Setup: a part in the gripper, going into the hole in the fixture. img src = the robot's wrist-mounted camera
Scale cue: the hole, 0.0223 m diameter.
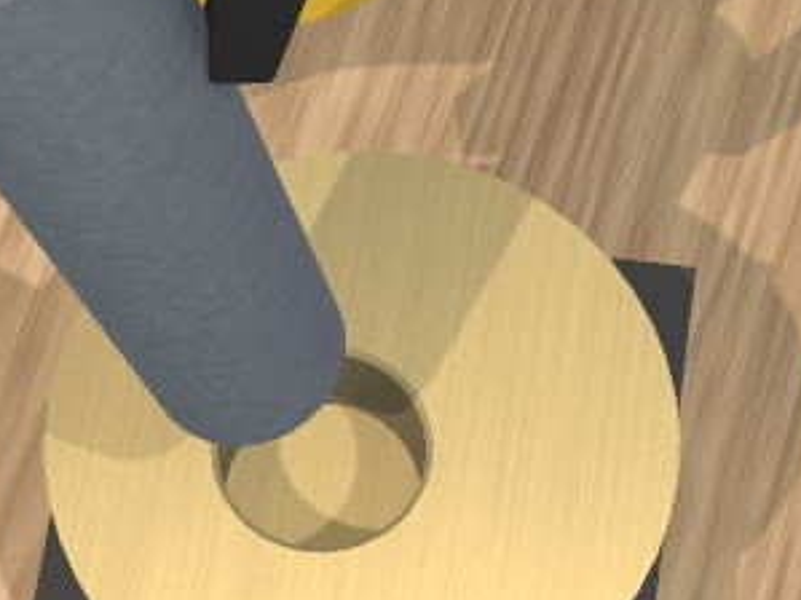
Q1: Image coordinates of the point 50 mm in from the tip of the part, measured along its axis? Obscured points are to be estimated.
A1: [105, 115]
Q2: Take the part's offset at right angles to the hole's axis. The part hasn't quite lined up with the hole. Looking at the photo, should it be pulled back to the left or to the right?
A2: It should be pulled back to the right.
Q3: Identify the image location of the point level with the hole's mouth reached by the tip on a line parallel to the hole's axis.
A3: [255, 440]
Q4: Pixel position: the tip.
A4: [245, 350]
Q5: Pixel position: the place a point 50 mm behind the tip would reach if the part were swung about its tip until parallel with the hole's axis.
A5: [215, 99]
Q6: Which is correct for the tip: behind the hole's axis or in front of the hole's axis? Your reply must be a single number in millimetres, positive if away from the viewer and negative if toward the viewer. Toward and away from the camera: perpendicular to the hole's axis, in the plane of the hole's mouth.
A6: 1.3
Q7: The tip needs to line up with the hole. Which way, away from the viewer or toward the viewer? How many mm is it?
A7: toward, 1.3 mm
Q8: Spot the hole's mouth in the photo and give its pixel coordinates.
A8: [320, 446]
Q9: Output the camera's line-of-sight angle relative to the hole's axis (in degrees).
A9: 19 deg
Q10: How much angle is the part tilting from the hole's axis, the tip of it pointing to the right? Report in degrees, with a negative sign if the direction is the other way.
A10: 9
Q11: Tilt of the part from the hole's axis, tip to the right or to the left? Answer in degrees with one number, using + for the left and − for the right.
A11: -9
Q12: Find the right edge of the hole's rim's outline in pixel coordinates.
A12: [425, 438]
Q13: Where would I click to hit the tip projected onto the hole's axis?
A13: [318, 356]
